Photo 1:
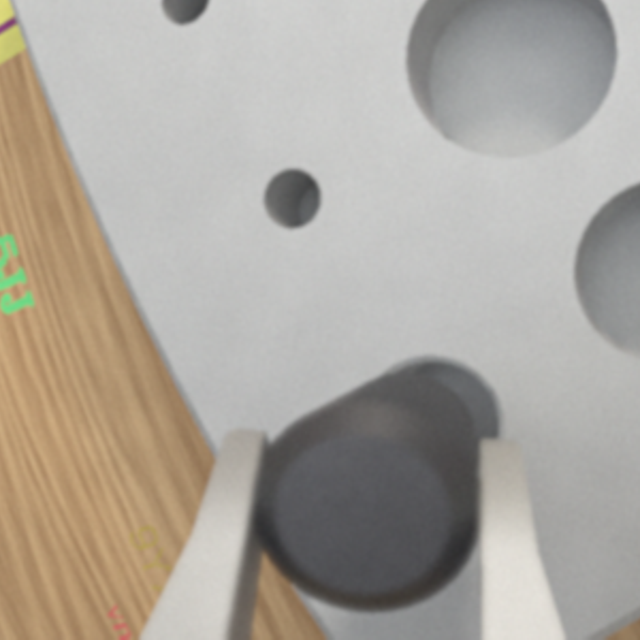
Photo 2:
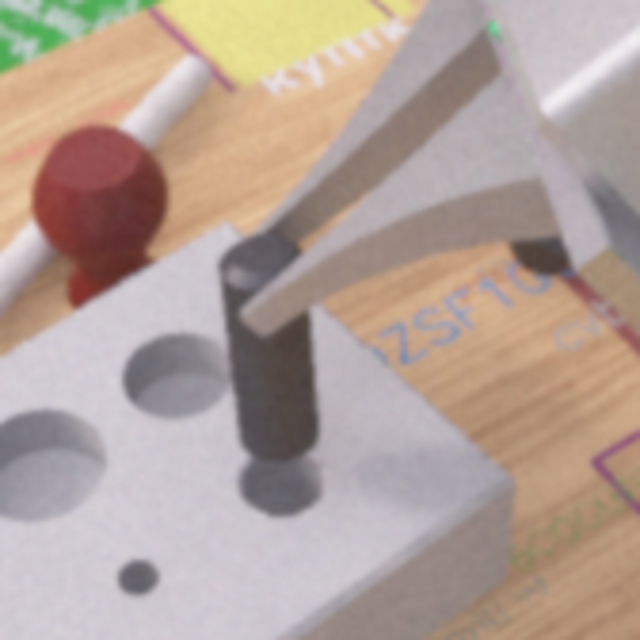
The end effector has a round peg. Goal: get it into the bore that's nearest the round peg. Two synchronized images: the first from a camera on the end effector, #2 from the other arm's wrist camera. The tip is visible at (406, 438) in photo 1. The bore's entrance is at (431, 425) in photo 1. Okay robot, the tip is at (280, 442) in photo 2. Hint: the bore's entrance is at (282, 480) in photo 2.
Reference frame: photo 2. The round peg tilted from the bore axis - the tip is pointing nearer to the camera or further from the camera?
nearer

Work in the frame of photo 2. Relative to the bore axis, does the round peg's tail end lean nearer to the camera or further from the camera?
further

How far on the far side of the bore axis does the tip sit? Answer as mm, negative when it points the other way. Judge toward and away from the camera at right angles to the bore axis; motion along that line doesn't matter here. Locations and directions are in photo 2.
0.0

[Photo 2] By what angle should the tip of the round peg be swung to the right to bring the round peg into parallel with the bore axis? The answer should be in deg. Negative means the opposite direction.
-0.9
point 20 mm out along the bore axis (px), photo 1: (384, 446)
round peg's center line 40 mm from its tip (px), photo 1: (365, 508)
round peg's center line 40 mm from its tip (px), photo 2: (262, 264)
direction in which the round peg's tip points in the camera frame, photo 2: [0.07, 0.70, 0.71]
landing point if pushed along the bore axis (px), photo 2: (283, 480)
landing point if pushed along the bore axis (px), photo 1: (431, 426)

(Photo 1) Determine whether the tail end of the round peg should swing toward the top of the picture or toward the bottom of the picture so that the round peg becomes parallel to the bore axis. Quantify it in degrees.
down, 0.6 deg

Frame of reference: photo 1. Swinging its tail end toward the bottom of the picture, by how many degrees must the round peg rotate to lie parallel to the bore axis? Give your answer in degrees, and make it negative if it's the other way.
0.6
